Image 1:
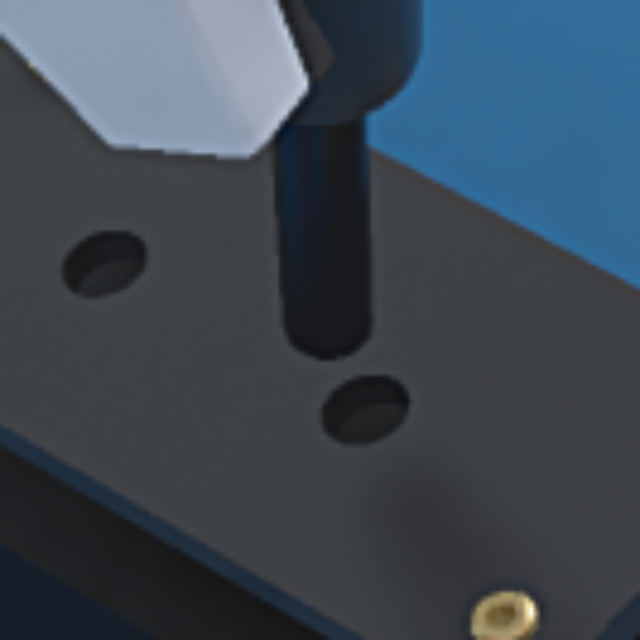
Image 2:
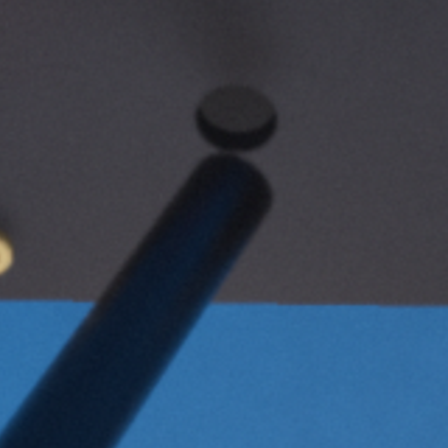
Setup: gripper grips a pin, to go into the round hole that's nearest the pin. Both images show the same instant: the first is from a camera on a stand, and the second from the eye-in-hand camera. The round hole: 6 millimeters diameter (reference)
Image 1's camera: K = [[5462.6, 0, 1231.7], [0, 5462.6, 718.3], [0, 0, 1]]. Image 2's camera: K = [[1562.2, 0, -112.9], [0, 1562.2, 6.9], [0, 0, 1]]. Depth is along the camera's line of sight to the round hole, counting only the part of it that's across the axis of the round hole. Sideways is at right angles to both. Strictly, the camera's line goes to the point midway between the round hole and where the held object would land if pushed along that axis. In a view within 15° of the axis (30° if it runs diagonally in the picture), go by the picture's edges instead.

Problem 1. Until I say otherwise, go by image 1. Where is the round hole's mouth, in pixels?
[365, 409]
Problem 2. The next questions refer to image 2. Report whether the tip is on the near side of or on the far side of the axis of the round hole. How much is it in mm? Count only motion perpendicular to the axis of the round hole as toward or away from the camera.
0 mm
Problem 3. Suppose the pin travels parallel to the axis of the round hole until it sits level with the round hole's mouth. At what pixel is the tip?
[236, 120]
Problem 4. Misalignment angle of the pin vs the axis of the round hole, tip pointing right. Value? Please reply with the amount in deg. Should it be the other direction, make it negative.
+20
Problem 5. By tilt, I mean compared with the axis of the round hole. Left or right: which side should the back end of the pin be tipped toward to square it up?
Right
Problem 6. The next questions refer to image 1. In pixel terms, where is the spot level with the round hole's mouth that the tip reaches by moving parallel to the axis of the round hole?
[365, 408]
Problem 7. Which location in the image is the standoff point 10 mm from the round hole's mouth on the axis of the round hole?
[322, 309]
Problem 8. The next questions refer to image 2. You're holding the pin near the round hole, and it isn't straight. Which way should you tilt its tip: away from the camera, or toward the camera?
away
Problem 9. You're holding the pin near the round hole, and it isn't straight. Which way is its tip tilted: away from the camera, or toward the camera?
toward
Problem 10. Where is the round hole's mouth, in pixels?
[236, 119]
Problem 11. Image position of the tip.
[232, 188]
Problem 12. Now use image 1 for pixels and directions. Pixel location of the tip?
[328, 320]
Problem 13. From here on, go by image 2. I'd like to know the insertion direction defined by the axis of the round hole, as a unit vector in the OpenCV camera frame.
[0.22, -0.48, 0.85]
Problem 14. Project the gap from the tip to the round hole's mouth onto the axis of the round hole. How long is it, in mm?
9 mm
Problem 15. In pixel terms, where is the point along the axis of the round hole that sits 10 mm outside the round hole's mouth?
[231, 197]
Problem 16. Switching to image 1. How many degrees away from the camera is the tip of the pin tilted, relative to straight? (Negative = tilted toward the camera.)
17°
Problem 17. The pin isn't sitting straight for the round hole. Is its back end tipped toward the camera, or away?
Toward
